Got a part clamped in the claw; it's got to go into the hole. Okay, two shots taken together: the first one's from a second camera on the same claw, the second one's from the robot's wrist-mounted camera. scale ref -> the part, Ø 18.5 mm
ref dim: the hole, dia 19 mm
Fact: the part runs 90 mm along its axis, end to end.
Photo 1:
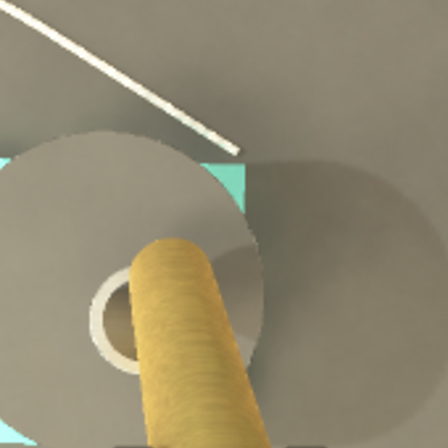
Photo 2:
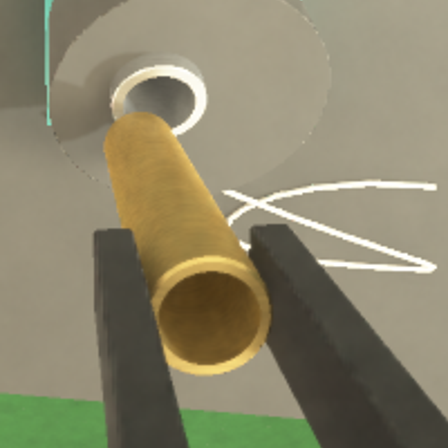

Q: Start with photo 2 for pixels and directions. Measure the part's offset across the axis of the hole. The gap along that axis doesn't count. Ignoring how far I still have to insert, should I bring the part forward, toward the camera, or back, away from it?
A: I should bring it forward.
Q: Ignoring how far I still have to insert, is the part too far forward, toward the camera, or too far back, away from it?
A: It's too far back.
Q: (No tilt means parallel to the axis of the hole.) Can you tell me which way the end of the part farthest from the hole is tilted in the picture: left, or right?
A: Right
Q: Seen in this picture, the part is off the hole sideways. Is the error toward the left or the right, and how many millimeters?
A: Toward the left, 6.9 mm
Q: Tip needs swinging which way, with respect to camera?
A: Toward the camera.
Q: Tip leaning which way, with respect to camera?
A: Away from the camera.
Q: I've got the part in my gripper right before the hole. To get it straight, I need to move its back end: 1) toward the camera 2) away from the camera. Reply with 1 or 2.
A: 2
